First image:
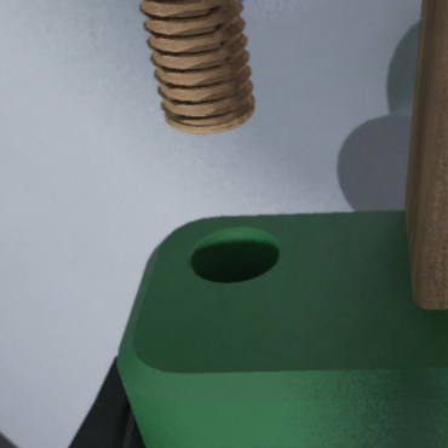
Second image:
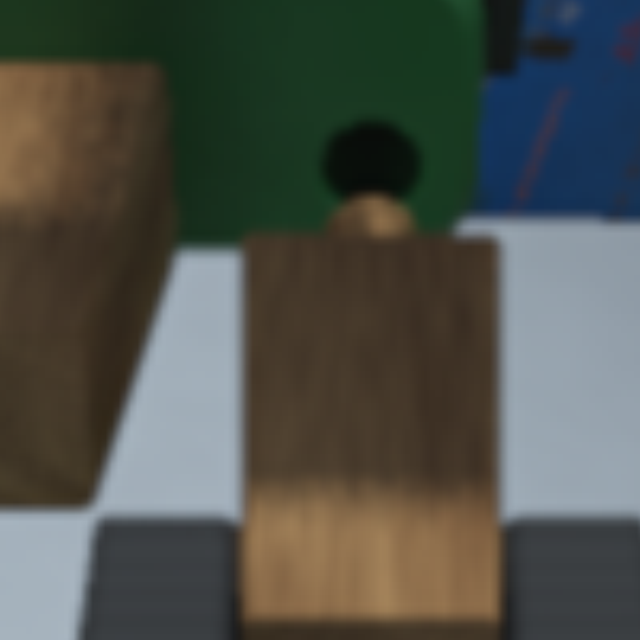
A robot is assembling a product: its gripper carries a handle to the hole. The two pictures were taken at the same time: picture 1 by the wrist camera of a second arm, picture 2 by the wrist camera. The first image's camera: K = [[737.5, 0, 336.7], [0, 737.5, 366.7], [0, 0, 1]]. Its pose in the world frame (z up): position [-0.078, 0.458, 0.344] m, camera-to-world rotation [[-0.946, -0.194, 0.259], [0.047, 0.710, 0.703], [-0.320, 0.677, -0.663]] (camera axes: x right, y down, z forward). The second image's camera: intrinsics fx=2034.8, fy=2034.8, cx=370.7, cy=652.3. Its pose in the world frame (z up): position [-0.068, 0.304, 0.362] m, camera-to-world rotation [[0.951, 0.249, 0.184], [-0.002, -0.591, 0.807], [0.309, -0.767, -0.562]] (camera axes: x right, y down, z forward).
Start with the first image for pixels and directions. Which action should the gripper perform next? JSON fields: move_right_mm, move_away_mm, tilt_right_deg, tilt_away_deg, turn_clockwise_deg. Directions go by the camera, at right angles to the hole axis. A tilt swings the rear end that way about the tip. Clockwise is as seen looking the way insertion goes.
{"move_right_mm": 0.0, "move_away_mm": 0.0, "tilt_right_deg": 0, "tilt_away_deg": 0, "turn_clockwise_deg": 0}
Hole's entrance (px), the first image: [234, 253]
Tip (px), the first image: [210, 114]
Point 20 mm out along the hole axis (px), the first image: [207, 97]
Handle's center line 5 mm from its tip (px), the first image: [202, 67]
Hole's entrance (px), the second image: [371, 169]
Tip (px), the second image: [371, 242]
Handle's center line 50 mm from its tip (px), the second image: [371, 509]
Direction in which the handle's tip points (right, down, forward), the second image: [0.00, -0.60, 0.80]
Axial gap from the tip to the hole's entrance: 18.1 mm
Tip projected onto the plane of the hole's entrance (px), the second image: [371, 169]
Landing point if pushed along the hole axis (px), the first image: [234, 253]
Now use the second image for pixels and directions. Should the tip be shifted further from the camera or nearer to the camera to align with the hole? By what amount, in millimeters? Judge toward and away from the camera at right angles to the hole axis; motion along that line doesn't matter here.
0.0 mm
